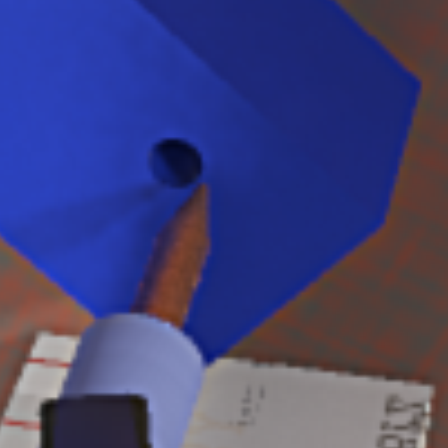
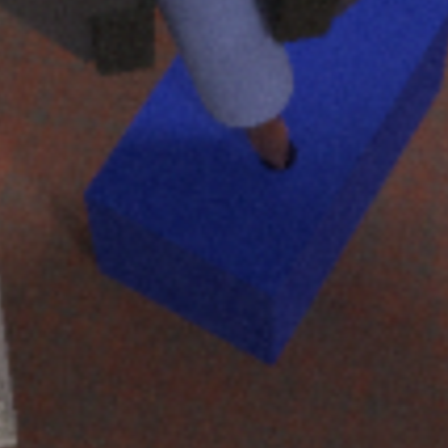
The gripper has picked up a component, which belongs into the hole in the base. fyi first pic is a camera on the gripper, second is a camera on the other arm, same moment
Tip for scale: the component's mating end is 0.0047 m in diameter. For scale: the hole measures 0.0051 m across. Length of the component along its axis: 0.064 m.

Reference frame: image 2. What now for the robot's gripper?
Swing the component's back end 12 deg right, pivoting on its leading end. Shift the component 1 mm left and 3 mm away from the camera. Then guide it straight in.
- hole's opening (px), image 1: (175, 163)
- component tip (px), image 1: (203, 186)
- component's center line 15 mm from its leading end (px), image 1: (160, 306)
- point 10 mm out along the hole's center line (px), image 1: (151, 223)
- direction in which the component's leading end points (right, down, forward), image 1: [0.30, -0.81, 0.50]
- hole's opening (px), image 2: (277, 153)
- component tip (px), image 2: (281, 166)
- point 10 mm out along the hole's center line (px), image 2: (278, 117)
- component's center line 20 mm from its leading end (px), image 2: (249, 90)
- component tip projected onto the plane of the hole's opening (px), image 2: (281, 176)
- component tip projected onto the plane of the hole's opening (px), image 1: (210, 168)
